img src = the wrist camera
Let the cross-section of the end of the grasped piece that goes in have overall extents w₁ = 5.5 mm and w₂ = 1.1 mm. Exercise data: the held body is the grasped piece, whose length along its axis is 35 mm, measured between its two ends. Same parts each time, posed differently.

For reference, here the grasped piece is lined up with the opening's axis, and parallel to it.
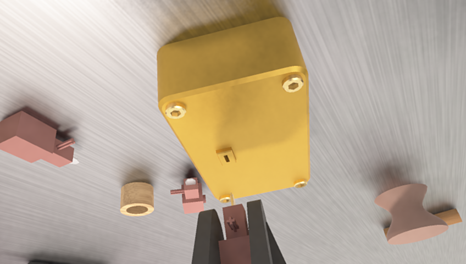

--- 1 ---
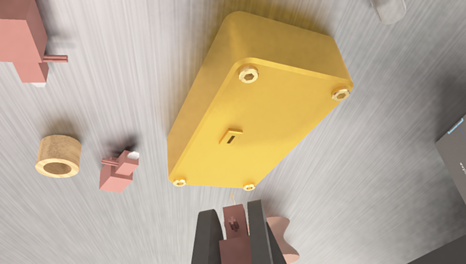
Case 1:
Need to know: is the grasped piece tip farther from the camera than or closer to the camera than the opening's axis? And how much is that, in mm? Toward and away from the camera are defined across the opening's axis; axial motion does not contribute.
Farther, 1.9 mm

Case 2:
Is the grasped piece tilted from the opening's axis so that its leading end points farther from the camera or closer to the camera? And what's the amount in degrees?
0.0°

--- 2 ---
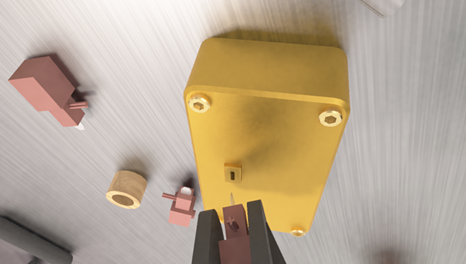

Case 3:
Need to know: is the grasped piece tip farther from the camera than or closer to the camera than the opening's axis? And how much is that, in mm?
Farther, 6.6 mm

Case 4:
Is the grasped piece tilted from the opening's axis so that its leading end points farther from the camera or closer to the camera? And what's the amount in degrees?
Closer, 4.3°

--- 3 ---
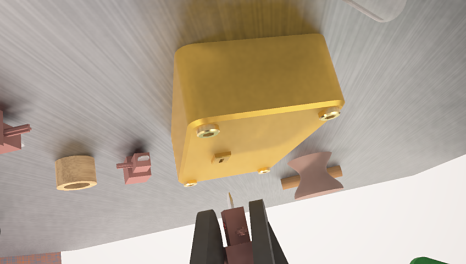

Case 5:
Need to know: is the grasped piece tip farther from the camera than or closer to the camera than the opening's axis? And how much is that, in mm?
0.0 mm

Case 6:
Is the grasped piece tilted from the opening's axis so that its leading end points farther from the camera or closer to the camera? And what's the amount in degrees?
0.0°

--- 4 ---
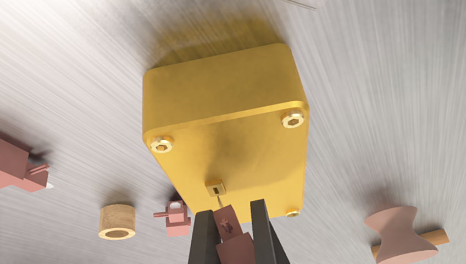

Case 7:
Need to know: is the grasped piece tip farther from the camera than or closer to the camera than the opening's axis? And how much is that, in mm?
Farther, 4.2 mm

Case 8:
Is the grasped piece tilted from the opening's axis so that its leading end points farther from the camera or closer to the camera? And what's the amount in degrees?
Farther, 0.8°

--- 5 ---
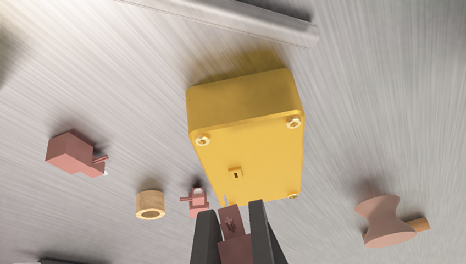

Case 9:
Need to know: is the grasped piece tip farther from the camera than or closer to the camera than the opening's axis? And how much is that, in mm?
Closer, 33.2 mm

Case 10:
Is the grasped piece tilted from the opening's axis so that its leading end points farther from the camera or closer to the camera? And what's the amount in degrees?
Farther, 0.8°
